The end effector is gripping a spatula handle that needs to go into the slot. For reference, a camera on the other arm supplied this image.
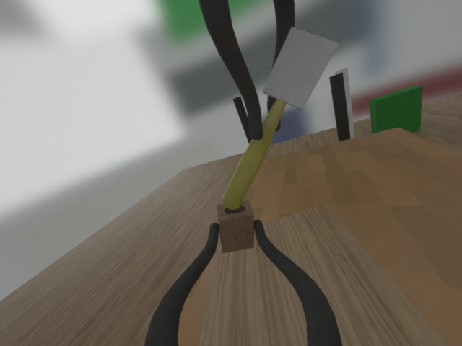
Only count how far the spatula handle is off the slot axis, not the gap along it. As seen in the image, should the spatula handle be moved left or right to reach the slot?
Right
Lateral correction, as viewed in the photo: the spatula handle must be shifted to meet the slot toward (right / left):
Right
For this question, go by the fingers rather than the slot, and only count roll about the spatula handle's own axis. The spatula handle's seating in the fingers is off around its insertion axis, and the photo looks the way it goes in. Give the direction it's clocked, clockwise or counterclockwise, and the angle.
counterclockwise, 18.7°
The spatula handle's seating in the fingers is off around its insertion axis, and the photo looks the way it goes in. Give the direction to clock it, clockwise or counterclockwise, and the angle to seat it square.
clockwise, 18.7°
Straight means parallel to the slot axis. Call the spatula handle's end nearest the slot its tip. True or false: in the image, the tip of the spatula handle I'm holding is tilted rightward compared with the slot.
False
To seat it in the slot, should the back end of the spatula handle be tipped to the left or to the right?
left
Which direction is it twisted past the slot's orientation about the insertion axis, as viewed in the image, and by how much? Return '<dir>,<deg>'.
clockwise,31.1
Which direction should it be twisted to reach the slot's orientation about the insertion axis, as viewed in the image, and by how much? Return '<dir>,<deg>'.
counterclockwise,31.1
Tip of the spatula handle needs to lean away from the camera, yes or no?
Yes
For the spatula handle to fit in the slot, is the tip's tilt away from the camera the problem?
No
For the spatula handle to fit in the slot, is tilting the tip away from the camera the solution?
Yes
